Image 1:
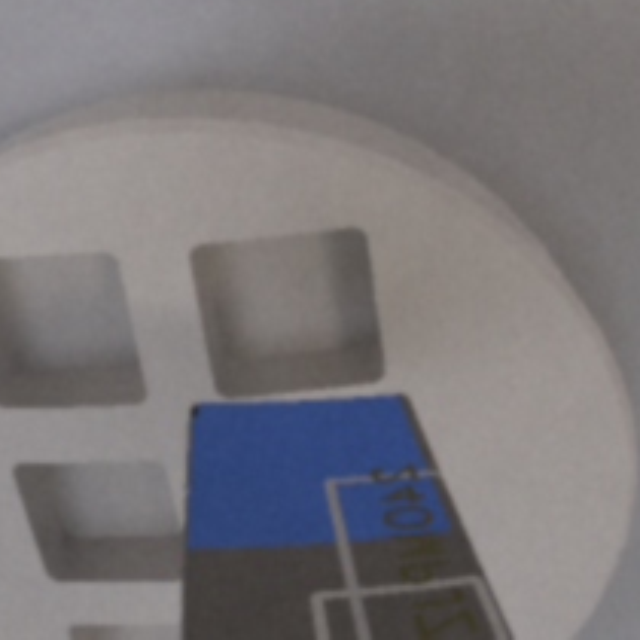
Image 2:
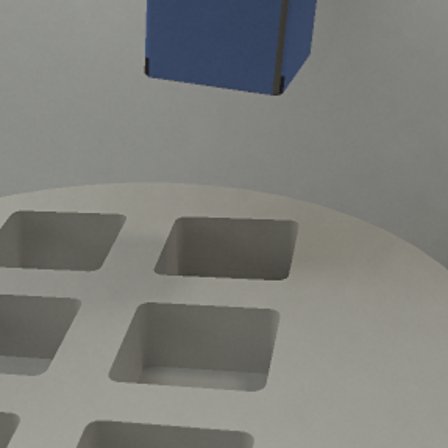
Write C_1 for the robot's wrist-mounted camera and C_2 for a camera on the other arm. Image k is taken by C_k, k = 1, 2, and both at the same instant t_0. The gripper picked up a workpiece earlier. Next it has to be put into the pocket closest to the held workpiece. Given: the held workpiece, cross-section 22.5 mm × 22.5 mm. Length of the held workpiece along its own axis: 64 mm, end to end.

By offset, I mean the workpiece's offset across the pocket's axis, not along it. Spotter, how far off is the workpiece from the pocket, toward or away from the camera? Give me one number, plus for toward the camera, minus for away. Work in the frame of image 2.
+5 mm
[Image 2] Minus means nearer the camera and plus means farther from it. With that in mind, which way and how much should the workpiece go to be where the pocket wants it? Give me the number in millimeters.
+5 mm
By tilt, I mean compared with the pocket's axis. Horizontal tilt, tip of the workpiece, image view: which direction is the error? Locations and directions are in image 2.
Left
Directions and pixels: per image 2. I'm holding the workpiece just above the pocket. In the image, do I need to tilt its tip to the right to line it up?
Yes
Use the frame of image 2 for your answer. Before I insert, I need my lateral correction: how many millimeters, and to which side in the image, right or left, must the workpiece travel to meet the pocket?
1 mm, left
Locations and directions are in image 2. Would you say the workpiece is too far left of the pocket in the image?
No
